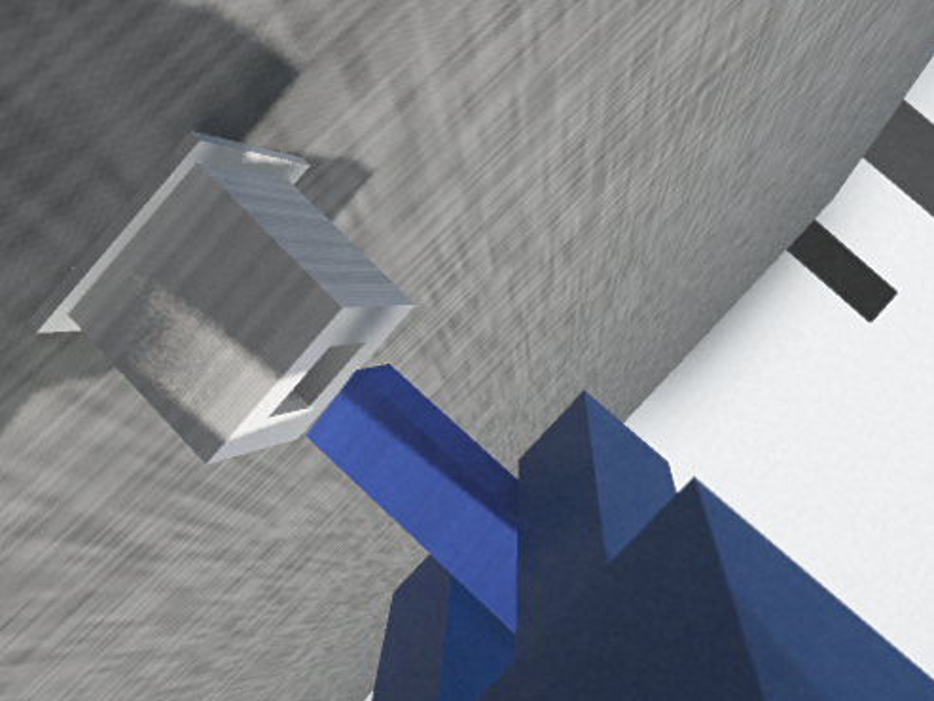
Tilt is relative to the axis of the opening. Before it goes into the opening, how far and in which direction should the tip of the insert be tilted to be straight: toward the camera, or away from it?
2° toward the camera
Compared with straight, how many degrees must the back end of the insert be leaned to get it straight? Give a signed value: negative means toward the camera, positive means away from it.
+2°
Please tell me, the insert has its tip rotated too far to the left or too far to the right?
Too far to the left.
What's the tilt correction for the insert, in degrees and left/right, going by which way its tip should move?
3° right
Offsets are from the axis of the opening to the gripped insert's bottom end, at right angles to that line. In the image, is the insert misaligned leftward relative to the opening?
No
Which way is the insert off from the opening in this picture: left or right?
right
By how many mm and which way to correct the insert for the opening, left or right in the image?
0.7 mm left
